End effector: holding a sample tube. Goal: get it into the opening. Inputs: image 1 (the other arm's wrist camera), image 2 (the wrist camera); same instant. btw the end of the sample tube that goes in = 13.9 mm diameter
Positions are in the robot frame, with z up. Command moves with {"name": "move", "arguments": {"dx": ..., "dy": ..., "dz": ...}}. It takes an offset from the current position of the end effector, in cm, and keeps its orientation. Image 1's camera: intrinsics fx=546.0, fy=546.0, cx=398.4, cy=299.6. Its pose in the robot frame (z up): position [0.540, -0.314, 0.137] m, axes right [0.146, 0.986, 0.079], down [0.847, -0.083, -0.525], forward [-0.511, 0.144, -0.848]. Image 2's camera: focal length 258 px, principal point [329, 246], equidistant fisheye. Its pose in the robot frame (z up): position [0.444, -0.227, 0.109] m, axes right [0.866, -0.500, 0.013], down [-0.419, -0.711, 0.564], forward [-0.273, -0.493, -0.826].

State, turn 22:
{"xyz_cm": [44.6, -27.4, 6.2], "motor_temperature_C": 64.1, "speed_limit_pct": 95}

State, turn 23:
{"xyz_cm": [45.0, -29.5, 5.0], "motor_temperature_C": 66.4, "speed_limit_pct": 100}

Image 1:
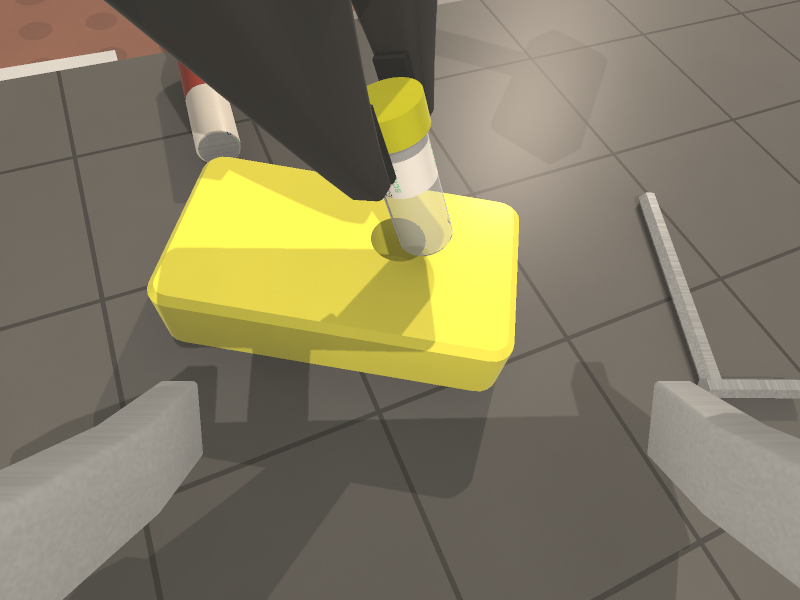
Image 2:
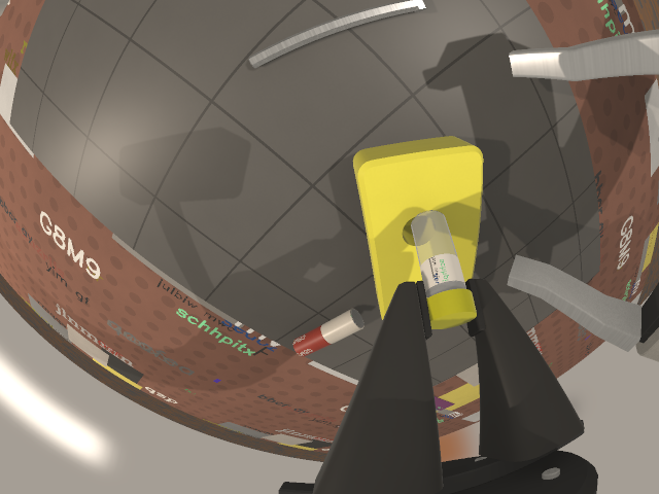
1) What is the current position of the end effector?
[45.0, -29.5, 5.0]

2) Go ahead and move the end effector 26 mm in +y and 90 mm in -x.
{"name": "move", "arguments": {"dx": -9.0, "dy": 2.6, "dz": 0.0}}

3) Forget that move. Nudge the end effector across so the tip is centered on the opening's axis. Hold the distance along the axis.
{"name": "move", "arguments": {"dx": -0.4, "dy": -0.6, "dz": 0.0}}
